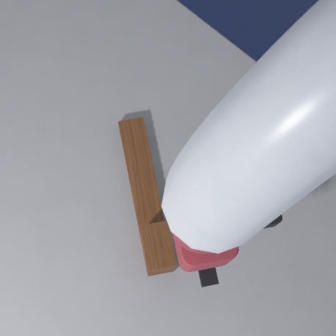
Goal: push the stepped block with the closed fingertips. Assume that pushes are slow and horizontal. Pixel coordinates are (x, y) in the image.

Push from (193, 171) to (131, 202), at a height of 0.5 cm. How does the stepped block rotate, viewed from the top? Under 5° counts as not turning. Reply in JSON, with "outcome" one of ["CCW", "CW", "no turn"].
{"outcome": "CCW"}

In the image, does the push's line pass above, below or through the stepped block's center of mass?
Above it

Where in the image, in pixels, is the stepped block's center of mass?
(151, 223)
